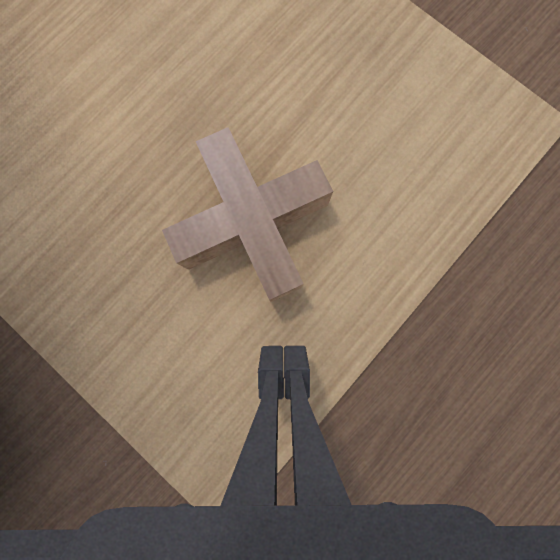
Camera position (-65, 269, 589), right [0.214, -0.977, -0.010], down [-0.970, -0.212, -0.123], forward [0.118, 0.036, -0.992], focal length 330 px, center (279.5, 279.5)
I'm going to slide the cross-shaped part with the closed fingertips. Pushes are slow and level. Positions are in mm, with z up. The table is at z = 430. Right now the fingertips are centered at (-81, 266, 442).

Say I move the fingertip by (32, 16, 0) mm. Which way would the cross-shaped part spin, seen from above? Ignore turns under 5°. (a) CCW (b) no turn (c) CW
b
